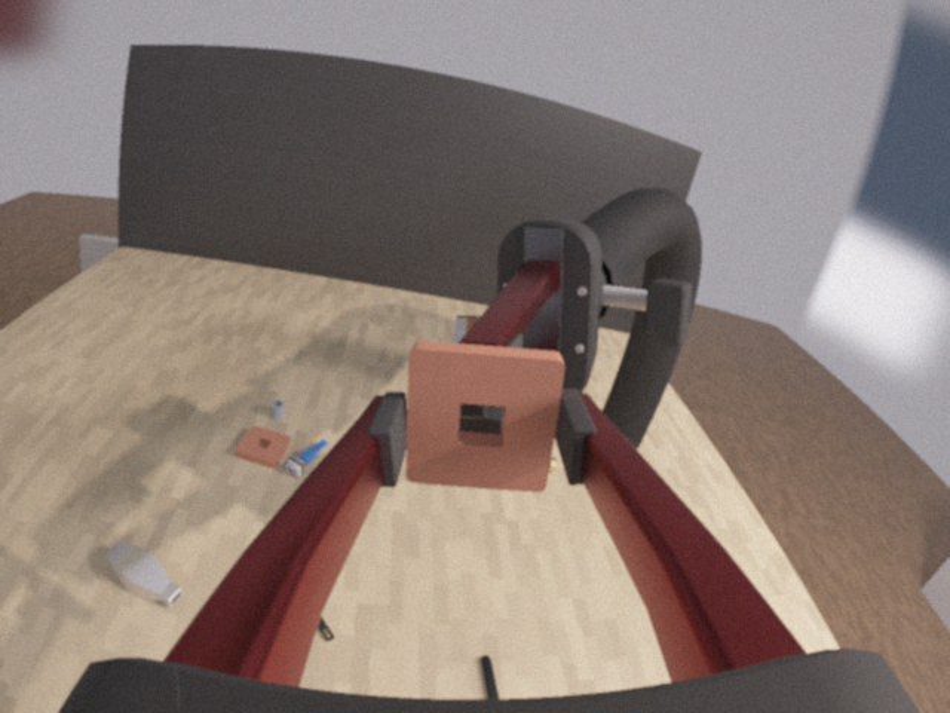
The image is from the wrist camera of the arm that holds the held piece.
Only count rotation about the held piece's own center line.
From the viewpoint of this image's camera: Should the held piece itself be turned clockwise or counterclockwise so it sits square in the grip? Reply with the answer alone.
Counterclockwise
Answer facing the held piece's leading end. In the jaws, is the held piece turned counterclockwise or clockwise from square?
Counterclockwise
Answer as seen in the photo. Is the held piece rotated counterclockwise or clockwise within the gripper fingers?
Clockwise
